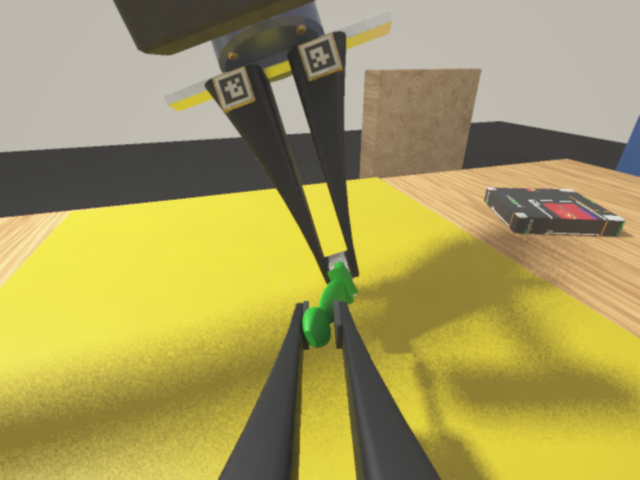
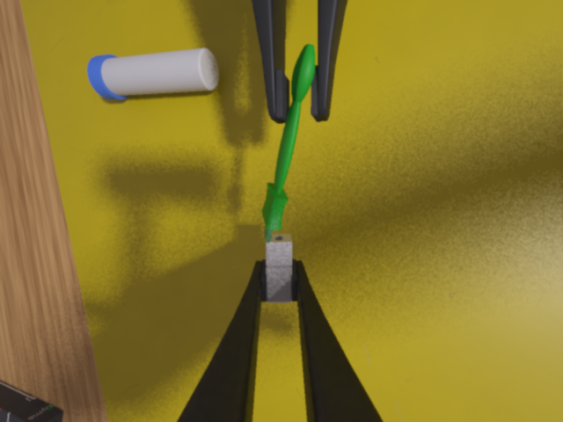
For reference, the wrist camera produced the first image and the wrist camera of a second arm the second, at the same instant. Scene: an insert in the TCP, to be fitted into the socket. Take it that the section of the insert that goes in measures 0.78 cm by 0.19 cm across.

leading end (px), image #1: (348, 273)
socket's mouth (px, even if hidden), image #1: (343, 285)
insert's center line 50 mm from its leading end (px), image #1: (322, 317)
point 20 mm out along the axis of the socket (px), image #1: (347, 309)
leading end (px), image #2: (266, 238)
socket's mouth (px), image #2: (278, 238)
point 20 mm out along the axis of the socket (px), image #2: (278, 187)
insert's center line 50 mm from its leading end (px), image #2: (297, 98)
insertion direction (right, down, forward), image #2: [0.00, 0.99, 0.10]
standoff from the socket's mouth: 1.0 mm
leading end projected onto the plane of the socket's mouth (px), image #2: (266, 241)
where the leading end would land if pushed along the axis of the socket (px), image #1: (348, 272)
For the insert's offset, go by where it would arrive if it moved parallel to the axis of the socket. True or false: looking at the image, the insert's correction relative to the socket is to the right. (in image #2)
True
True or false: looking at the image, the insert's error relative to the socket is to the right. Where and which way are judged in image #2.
False
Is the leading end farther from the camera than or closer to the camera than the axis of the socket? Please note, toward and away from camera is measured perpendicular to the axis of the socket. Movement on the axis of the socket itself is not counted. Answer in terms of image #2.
closer
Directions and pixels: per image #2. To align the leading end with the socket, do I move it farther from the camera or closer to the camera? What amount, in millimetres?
farther, 6.5 mm
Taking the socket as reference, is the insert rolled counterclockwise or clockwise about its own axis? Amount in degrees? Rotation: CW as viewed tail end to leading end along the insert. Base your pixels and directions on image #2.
counterclockwise, 12°
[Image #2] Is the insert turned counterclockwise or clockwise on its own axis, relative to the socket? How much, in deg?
counterclockwise, 12°
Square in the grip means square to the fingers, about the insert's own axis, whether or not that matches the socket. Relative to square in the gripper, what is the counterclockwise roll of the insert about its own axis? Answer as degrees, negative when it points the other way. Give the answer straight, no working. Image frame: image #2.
26
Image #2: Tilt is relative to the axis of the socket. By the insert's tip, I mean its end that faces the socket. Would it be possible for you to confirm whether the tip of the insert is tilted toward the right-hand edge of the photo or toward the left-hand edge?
It is tilted toward the left-hand edge.
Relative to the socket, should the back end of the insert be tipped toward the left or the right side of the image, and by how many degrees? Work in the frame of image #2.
Toward the left side, 12 degrees
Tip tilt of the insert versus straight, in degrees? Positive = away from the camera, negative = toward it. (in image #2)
+15°
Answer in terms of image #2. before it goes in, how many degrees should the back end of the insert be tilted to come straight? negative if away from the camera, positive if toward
-15°
